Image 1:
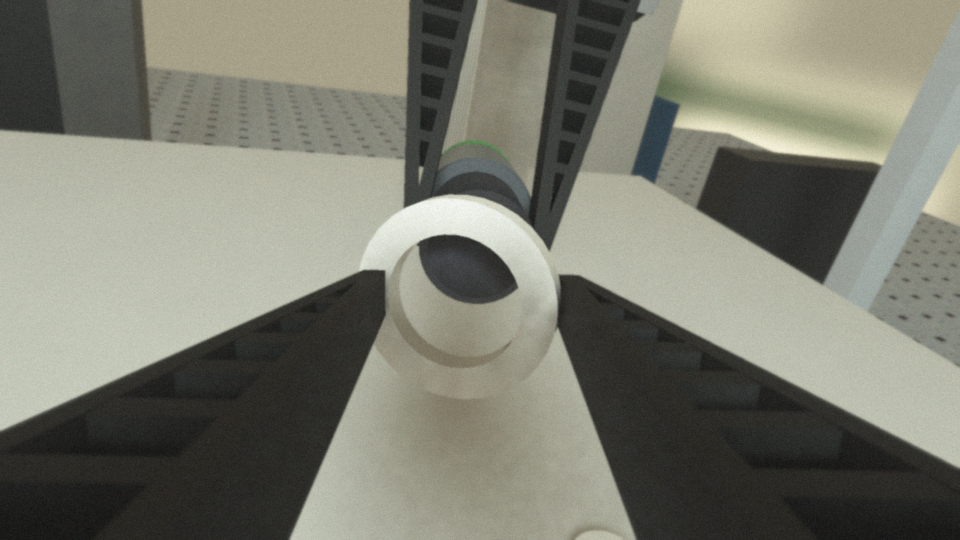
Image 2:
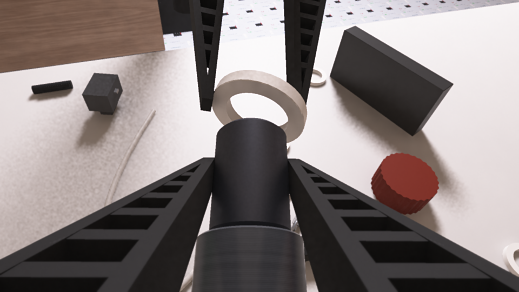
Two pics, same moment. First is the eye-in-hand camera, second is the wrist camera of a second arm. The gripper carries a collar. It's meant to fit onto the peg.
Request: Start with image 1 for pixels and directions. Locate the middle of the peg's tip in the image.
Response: [477, 250]
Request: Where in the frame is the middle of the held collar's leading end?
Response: [461, 294]
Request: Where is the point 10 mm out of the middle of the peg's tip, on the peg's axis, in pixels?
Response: [478, 263]
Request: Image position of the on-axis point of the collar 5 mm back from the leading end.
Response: [453, 302]
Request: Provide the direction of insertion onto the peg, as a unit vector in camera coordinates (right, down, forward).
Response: [-0.02, -0.28, 0.96]
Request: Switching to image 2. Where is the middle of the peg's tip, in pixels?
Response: [251, 134]
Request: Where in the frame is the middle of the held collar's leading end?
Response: [256, 116]
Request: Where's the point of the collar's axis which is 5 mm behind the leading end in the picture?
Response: [260, 107]
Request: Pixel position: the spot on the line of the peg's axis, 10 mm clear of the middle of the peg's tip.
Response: [251, 111]
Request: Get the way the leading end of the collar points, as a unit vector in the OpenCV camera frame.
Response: [-0.28, 0.80, -0.53]
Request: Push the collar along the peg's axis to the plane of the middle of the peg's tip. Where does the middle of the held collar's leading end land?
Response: [256, 142]
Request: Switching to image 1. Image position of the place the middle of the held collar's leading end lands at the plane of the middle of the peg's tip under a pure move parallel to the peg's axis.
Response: [462, 276]
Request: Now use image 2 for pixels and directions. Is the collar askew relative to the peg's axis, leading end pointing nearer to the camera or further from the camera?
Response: Nearer
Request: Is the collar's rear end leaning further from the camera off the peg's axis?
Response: Yes
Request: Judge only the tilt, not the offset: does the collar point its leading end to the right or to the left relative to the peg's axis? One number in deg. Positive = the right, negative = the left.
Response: -17
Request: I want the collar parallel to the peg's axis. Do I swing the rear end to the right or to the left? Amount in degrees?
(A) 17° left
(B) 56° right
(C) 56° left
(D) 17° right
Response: A
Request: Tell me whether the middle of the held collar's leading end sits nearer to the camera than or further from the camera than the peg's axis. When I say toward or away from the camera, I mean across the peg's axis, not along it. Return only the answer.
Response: Further
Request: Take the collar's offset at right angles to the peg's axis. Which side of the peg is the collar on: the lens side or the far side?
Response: the far side
